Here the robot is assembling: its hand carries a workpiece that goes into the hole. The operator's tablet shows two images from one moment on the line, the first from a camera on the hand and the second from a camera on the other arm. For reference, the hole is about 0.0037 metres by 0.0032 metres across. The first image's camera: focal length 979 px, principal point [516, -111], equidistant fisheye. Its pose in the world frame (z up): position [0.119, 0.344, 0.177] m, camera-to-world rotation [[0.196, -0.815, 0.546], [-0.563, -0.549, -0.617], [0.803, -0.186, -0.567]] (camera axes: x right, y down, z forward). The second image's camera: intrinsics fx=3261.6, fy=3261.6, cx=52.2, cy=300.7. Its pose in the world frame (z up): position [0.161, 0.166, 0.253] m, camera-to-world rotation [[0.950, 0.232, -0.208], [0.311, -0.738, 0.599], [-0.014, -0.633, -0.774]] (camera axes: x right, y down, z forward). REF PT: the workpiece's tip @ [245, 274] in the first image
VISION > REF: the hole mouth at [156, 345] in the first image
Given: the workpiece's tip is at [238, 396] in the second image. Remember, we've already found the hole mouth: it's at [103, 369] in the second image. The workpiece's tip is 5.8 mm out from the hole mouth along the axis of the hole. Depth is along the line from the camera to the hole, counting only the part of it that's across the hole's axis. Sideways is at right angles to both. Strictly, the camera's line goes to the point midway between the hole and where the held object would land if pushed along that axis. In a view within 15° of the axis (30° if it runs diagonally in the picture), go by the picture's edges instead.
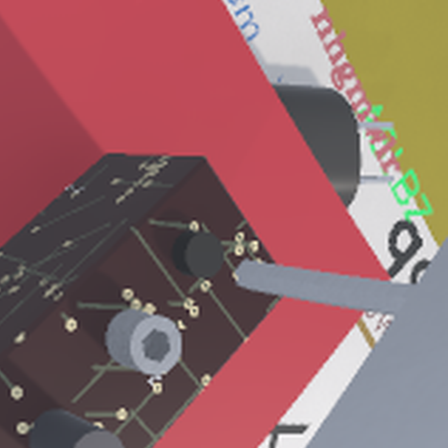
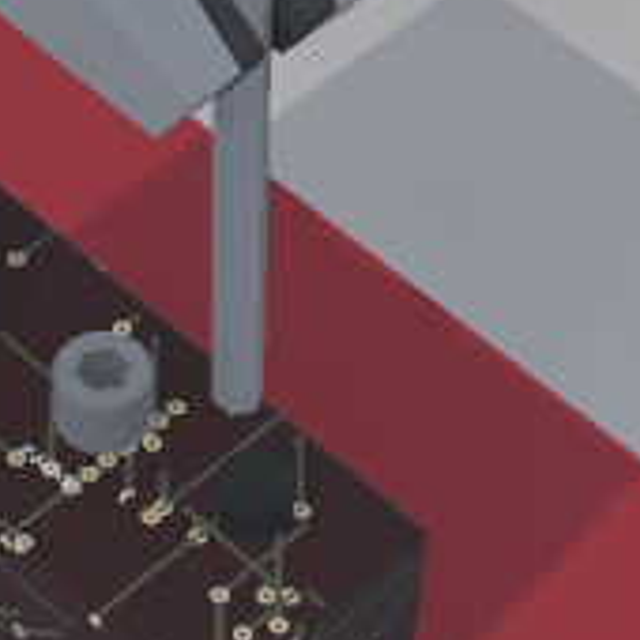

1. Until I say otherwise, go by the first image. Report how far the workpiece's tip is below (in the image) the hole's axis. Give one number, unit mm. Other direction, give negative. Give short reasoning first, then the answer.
Leading end at [245, 274], hole at [156, 345]
Gap along the axis ≈ 5.8 mm
Pushed straight in, it lands at [212, 268]
Its miss has a component of 87.3 px toward the top of the picture
Scale that way ≈ 9.48 px/mm
Offset = 87.3 / 9.48 = 9.2 mm
Final answer: -9.2

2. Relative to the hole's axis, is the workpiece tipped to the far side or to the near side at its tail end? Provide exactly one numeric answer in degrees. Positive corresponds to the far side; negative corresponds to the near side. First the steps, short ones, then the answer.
If it were straight, the workpiece would be seen about 38° from end-on
It's seen about 39° from end-on
Its tail end leans 39 - 38 = 1° to the far side, so its leading end points to the near side
Final answer: 1

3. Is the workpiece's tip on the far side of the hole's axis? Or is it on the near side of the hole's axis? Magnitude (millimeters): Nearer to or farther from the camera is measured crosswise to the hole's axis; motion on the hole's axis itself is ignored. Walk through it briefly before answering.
The first image: leading end at [245, 274], hole at [156, 345]
The second image: leading end at [238, 396], hole at [103, 369]
Let g be the gap along the axis, d the offset away from the first image's camera, and s the offset downward in the first image
s ≈ -9.2 mm
In the first image it looks 6.8 mm out along the axis: 0.56 g + 0.83 d + 0.07 s = 6.8
In the second image it looks -1.7 mm out along the axis: 0.62 g - 0.77 d + 0.14 s = -1.7
Solving: g = 5.7 mm, d = 5.1 mm
Final answer: Far side, 5.1 mm

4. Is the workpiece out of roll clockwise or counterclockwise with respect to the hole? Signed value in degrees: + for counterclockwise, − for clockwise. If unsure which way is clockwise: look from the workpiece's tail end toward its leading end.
0

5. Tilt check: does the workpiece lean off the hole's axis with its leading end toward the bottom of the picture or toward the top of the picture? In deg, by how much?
Up, 1°

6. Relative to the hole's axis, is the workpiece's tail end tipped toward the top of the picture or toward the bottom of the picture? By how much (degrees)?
Down, 1°
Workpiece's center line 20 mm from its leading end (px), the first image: [390, 298]
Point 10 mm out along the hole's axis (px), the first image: [214, 362]
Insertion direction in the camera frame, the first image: [-0.80, 0.19, 0.57]
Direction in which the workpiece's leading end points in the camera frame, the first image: [-0.81, 0.16, 0.57]
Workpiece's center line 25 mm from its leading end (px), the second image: [241, 119]
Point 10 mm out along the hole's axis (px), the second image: [102, 267]
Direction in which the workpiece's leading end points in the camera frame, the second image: [0.04, 0.63, 0.78]
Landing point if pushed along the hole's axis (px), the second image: [235, 454]
